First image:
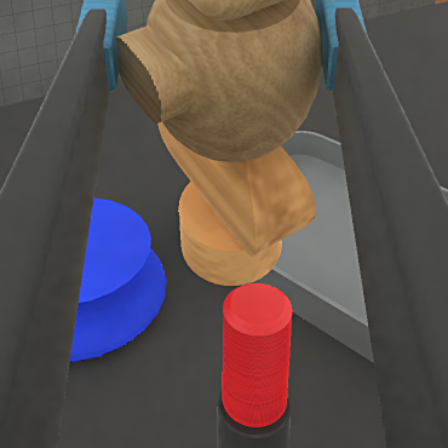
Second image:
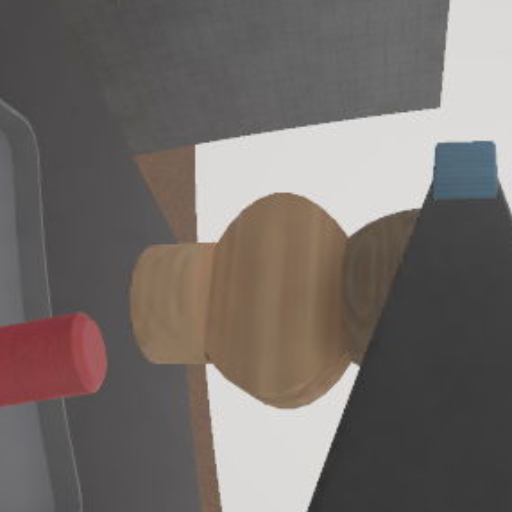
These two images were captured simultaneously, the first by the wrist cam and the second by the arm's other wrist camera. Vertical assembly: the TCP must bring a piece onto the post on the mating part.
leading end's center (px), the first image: (231, 242)
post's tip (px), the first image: (257, 302)
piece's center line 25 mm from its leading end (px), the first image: (231, 176)
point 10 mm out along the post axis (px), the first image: (258, 273)
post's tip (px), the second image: (95, 351)
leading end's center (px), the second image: (156, 304)
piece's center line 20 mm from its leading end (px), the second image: (241, 302)
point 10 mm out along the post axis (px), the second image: (136, 344)
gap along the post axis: 16.4 mm
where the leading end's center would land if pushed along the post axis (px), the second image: (87, 316)
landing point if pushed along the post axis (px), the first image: (230, 291)

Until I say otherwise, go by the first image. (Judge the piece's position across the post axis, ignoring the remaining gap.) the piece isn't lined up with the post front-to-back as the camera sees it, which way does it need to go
forward, toward the camera

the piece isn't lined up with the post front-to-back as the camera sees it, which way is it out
back, away from the camera

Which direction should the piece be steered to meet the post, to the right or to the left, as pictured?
It should be steered to the right.

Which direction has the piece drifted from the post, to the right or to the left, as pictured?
It has drifted to the left.

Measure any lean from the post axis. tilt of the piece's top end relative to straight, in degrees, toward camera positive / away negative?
+13°
